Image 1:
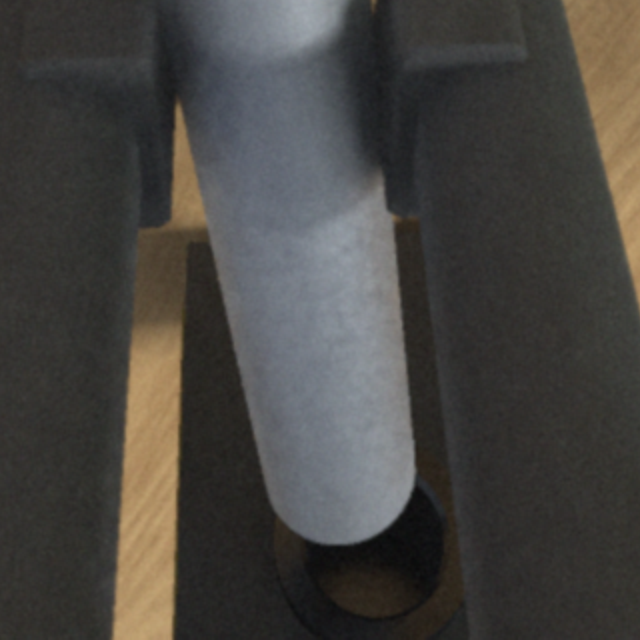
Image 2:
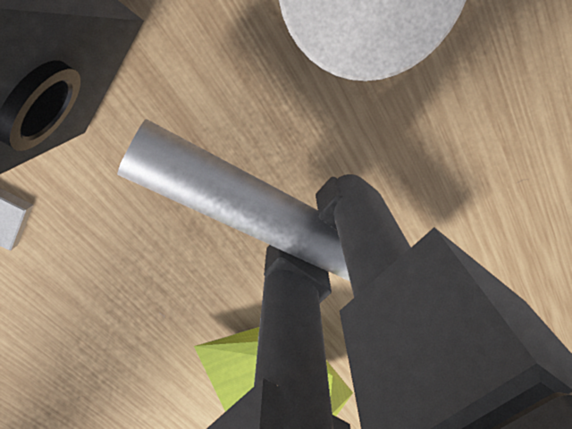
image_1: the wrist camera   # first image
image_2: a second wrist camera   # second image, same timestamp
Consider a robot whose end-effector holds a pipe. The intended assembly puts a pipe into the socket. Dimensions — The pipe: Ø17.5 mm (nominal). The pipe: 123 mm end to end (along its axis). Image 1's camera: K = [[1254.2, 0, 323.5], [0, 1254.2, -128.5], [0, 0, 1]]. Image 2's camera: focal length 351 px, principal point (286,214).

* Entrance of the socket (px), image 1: (374,536)
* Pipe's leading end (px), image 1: (339,467)
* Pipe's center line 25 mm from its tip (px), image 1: (319,342)
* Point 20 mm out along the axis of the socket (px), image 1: (381,475)
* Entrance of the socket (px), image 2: (48,110)
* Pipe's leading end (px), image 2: (132,146)
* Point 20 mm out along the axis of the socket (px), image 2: (117,156)
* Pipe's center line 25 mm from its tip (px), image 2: (213,187)
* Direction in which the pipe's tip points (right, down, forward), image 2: [-0.83, -0.42, -0.36]
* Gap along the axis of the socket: 22 mm
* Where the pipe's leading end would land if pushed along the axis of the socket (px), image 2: (55,95)
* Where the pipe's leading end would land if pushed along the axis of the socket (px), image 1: (336,536)

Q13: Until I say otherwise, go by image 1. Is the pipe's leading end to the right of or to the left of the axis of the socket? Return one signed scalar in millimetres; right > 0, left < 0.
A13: -5

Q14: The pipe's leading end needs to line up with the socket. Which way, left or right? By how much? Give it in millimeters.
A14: Right, 5 mm

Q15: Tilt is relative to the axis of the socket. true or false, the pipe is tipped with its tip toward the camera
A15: true

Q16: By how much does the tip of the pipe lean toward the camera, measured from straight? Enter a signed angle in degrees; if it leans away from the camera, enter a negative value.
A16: 7°

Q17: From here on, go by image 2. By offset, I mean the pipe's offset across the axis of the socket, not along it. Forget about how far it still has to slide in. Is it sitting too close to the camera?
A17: Yes

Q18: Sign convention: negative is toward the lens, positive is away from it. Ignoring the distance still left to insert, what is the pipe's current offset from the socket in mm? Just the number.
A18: -2

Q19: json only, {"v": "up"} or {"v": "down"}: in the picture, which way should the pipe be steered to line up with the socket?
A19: {"v": "down"}

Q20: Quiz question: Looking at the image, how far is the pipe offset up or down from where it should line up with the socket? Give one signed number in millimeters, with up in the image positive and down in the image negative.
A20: +4 mm
